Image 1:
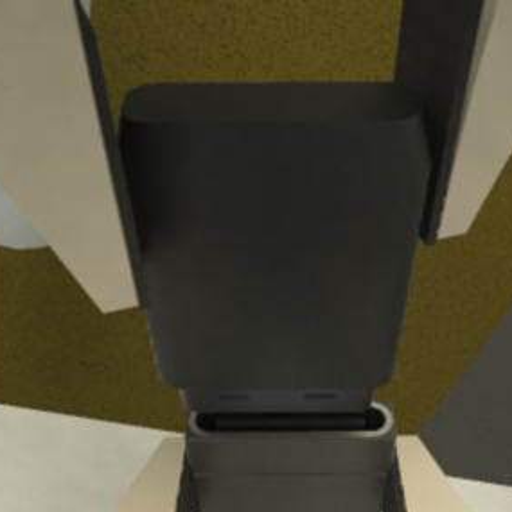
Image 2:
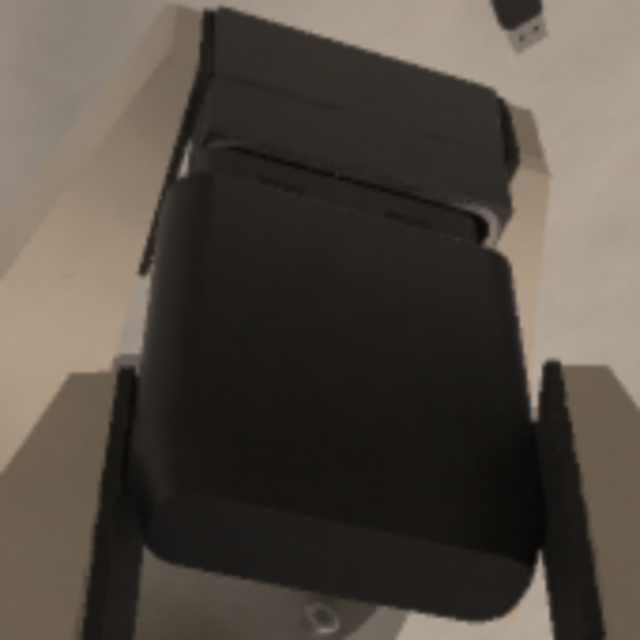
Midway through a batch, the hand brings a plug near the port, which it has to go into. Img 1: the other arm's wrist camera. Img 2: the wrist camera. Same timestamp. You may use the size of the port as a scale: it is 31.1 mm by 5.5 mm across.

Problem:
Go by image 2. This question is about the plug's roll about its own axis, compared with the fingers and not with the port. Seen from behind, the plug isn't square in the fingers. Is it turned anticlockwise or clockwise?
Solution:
clockwise
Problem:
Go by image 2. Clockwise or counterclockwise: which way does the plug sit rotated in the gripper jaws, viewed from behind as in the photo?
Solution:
Clockwise
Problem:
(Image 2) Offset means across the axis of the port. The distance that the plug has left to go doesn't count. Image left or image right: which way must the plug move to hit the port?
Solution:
Image right
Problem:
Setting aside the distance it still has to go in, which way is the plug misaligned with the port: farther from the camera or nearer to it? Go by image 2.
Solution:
Nearer
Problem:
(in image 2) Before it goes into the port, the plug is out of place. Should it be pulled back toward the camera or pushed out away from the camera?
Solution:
Pushed out
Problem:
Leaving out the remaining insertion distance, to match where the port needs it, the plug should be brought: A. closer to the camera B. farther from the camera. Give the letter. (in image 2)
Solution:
B
